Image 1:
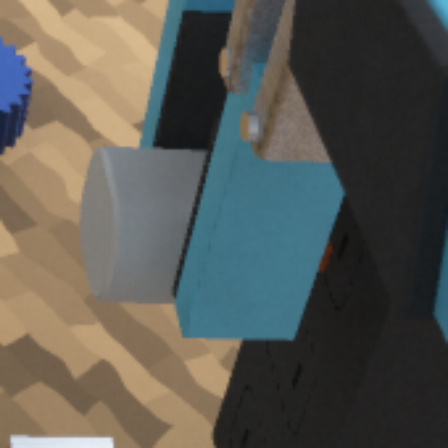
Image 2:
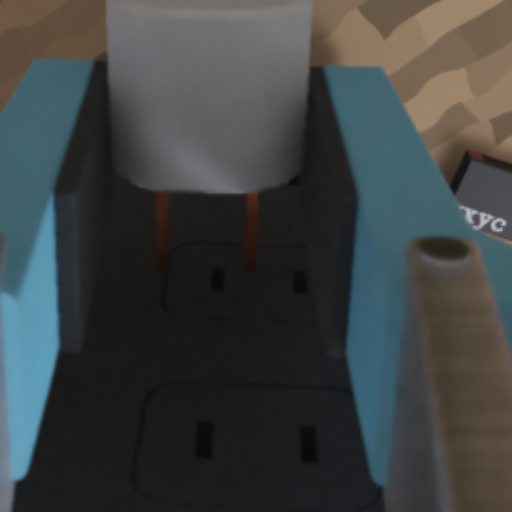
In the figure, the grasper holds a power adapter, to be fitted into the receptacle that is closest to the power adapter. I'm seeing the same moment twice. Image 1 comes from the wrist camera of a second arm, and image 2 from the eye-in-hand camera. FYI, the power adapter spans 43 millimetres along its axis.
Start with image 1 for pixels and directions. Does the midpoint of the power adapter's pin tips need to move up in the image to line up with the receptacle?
yes

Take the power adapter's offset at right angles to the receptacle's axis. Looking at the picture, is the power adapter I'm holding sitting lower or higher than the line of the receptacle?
lower

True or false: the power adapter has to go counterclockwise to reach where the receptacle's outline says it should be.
False.

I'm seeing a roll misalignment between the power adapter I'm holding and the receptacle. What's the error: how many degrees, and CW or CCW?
2° CCW

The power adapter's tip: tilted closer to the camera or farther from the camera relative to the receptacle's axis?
farther

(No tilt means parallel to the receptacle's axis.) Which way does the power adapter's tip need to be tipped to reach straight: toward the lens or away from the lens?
Toward the lens, by 2°.

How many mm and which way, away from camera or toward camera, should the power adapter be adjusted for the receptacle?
9.6 mm away from the camera.

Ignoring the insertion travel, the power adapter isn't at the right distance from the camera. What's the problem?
It's too close to the camera.

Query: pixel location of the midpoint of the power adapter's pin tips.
[320, 231]

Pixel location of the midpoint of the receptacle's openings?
[334, 223]

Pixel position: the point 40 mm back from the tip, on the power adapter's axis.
[110, 223]

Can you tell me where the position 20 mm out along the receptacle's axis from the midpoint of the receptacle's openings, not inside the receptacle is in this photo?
[232, 220]

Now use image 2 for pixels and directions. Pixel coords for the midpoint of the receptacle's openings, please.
[258, 280]

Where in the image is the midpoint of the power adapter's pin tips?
[206, 262]

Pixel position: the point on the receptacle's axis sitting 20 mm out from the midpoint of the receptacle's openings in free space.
[264, 163]

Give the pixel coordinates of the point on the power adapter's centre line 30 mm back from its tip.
[208, 72]

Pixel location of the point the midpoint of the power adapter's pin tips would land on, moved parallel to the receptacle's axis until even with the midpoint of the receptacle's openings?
[206, 298]

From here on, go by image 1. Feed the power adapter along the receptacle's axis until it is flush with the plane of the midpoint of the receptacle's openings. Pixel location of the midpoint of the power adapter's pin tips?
[352, 232]

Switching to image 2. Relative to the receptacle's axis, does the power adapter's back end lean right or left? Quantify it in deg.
left, 1°
